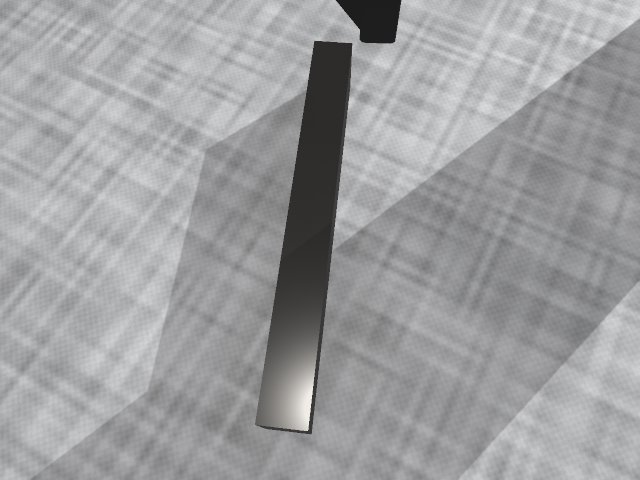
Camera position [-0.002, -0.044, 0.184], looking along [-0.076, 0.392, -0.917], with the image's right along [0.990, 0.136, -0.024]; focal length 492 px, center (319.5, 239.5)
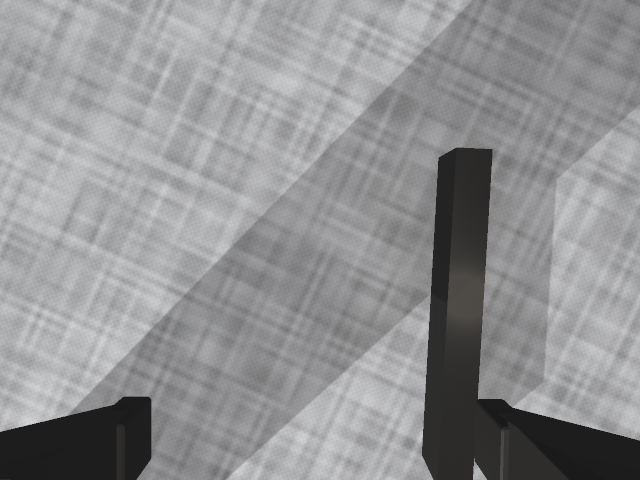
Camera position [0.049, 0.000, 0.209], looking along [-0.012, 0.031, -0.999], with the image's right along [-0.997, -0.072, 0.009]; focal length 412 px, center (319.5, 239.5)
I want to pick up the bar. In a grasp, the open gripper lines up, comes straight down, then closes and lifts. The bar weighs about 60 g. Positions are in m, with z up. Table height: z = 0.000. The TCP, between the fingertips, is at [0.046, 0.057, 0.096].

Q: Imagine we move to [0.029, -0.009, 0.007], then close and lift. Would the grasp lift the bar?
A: No.

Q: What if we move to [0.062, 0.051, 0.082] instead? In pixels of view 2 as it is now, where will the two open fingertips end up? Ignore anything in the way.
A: [119, 383] and [406, 385]

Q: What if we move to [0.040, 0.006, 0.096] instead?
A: [184, 248] and [510, 251]

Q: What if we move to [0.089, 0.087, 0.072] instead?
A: [45, 473] and [312, 475]

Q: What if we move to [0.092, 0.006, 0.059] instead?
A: [74, 233] and [322, 235]
